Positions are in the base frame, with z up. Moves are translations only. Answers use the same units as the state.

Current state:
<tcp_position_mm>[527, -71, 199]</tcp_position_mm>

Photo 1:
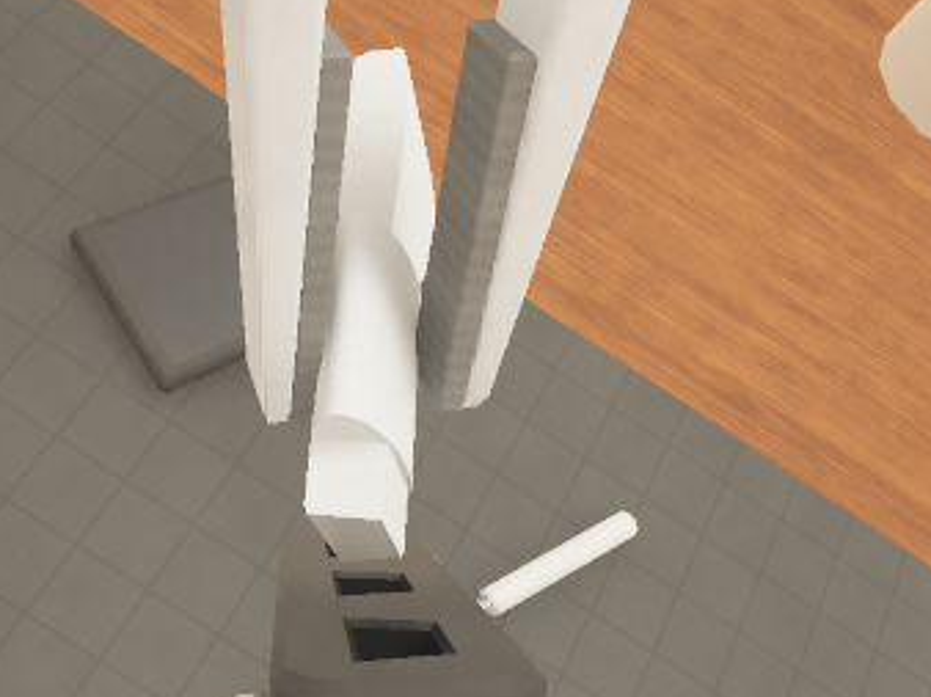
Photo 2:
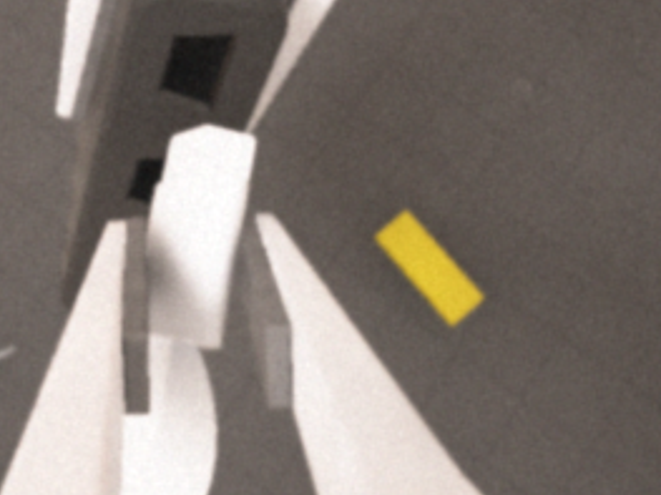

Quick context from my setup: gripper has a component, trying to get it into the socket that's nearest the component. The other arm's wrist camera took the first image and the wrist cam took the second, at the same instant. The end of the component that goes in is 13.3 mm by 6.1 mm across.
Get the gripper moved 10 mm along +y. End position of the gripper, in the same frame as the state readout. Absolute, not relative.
[527, -61, 199]
